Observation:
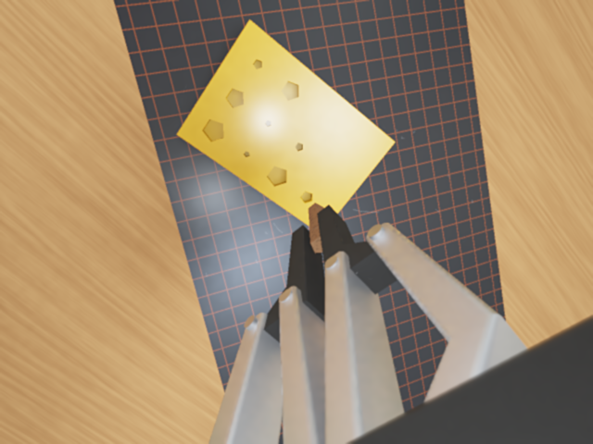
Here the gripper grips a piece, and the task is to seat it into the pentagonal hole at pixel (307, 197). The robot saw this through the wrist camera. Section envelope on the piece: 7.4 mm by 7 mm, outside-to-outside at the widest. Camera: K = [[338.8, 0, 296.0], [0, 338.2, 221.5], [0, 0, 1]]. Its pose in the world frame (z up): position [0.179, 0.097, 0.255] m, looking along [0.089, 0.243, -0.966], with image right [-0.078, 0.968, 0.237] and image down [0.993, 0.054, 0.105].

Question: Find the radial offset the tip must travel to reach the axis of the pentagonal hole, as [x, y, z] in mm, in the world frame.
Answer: [14.2, 7.1, -2.3]
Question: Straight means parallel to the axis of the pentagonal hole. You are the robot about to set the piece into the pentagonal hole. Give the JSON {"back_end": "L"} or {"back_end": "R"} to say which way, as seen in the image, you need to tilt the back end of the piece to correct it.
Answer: {"back_end": "R"}
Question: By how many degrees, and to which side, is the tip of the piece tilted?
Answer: 5° to the right
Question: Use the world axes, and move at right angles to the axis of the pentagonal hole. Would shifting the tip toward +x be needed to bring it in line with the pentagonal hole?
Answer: Yes
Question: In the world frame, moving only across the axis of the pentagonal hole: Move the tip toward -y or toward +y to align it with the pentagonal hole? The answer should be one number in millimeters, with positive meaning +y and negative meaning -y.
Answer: 7.1
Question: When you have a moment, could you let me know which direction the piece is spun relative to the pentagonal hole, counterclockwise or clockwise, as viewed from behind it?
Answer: Clockwise
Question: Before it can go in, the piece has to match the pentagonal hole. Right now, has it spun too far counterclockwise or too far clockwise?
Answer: clockwise
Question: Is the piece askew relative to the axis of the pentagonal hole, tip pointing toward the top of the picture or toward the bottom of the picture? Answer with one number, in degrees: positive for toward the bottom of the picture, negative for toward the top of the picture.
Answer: -7
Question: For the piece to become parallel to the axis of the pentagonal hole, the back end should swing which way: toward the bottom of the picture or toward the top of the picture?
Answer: Up
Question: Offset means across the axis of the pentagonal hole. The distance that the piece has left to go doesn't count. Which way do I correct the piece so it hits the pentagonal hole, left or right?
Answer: right
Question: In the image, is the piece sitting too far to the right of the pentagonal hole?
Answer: No
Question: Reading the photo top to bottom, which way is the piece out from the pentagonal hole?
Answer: Toward the top
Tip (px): [315, 209]
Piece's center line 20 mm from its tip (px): [318, 228]
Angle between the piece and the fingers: 0°
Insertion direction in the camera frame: [-0.08, -0.32, 0.94]
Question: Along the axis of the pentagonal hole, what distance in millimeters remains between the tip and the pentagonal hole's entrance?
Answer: Unclear from this far: roughly 72 to 97 mm. A closer look would settle it.
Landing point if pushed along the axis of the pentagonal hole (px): [299, 176]
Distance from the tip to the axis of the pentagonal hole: 16.1 mm
